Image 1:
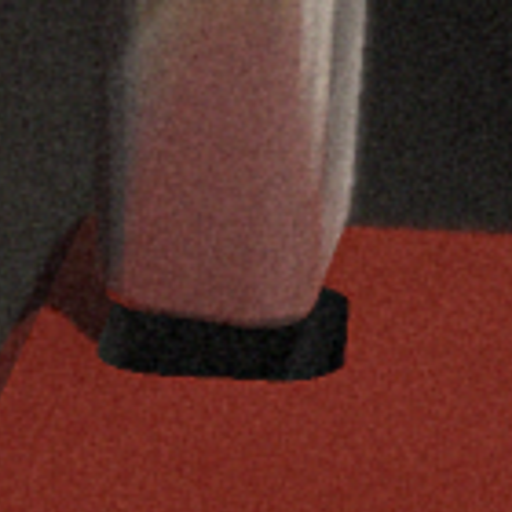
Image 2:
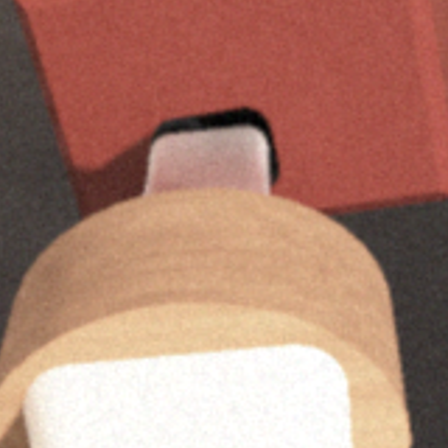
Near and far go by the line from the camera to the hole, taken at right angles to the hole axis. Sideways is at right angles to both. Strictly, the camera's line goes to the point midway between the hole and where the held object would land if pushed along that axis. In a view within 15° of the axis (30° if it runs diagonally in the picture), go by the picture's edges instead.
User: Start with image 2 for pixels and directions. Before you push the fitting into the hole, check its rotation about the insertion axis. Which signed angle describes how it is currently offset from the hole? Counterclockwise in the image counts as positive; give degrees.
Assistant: -7°

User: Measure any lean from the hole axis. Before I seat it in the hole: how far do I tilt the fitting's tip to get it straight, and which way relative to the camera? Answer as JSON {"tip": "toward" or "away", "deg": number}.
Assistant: {"tip": "toward", "deg": 8}

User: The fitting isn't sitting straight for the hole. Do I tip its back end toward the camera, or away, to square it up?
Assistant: Away

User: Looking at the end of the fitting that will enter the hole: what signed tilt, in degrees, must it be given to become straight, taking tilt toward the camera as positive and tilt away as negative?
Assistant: 8°

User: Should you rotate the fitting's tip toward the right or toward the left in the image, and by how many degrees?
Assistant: Toward the right, 8°

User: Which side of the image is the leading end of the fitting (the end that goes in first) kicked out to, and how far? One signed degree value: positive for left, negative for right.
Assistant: 8°

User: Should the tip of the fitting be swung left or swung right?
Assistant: It should be swung right.
